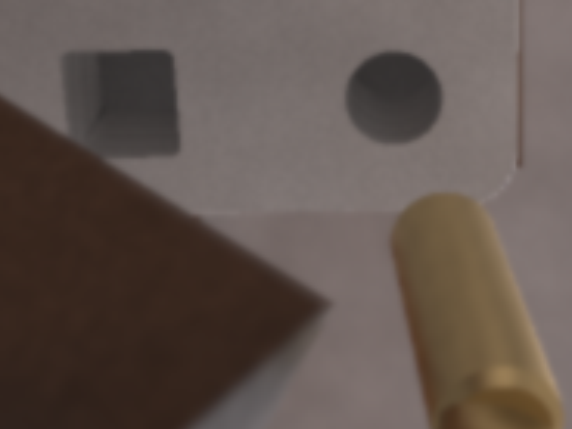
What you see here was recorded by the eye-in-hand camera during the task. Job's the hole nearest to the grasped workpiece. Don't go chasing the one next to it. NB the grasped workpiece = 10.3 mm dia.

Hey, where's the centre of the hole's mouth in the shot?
(393, 98)
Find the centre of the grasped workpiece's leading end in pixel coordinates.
(441, 235)
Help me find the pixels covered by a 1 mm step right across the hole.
8.9
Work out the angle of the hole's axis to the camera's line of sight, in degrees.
16°
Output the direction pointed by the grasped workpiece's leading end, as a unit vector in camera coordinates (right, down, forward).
[-0.13, -0.36, 0.92]
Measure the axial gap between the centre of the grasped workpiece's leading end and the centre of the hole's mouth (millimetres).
22.8 mm
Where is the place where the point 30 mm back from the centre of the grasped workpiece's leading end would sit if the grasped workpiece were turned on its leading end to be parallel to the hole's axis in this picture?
(455, 378)
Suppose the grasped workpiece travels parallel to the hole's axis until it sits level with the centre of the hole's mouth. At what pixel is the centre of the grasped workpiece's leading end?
(434, 161)
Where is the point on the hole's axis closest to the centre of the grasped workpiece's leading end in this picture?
(395, 164)
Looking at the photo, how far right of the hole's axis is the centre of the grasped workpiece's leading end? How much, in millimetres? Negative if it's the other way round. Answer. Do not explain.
4.1
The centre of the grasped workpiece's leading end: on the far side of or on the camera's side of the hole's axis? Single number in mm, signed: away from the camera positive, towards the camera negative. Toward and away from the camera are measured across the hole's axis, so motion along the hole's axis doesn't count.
7.7
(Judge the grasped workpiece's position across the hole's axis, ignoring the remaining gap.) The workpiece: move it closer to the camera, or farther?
Closer
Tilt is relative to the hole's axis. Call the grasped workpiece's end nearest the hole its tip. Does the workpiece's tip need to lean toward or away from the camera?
It needs to lean away from the camera.
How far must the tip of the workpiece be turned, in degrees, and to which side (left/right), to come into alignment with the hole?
5 degrees, right
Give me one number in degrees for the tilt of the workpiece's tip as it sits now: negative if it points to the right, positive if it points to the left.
+5°
